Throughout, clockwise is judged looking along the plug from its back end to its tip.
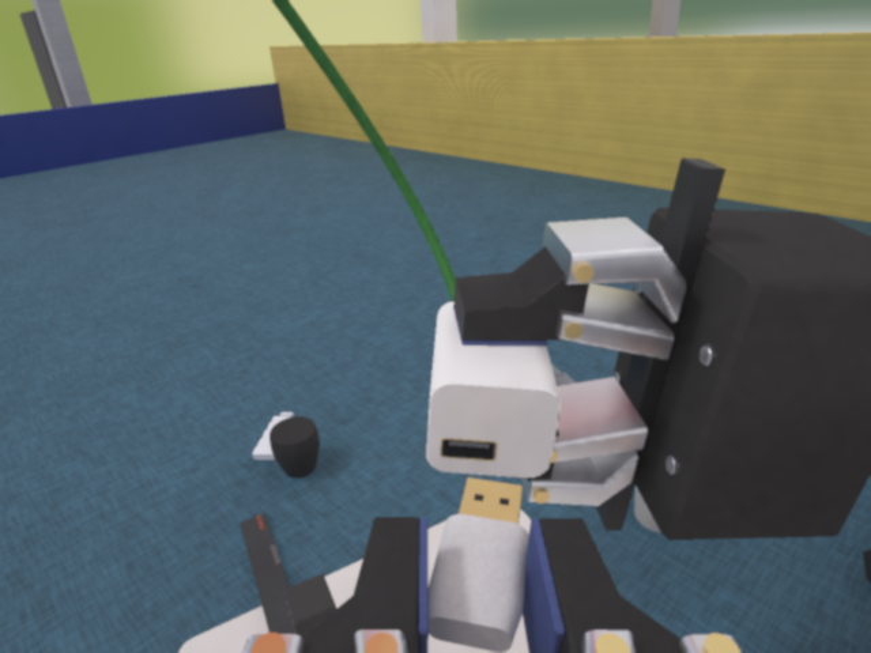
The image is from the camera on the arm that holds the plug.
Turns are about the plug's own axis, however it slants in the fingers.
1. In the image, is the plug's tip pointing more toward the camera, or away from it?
Away

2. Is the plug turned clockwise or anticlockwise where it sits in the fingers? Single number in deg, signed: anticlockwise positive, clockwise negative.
2
